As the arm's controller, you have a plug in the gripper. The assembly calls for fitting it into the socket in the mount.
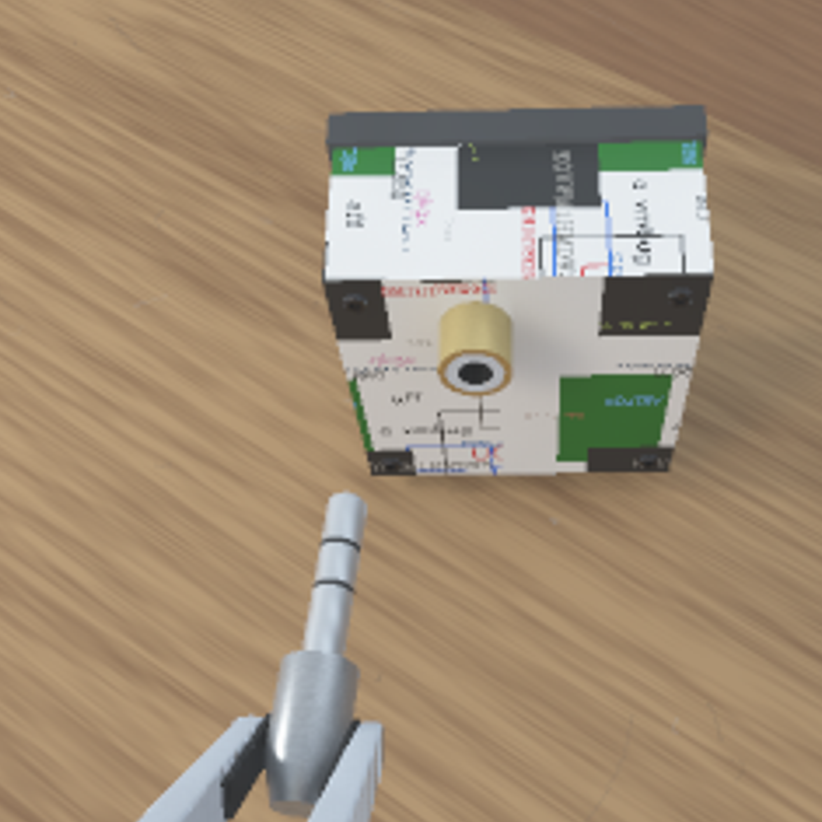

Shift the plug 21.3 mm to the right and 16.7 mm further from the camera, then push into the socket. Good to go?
No. Swing the plug's rear end 4° to the right and 3° further from the camera, pivoting on its tip. Then make that move, and slide it straight in.
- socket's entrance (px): [475, 373]
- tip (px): [348, 500]
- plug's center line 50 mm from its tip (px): [299, 797]
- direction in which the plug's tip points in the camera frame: [0.07, -0.89, 0.45]
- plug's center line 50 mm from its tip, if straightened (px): [327, 805]
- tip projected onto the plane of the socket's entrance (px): [362, 306]
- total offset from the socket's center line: 27.1 mm
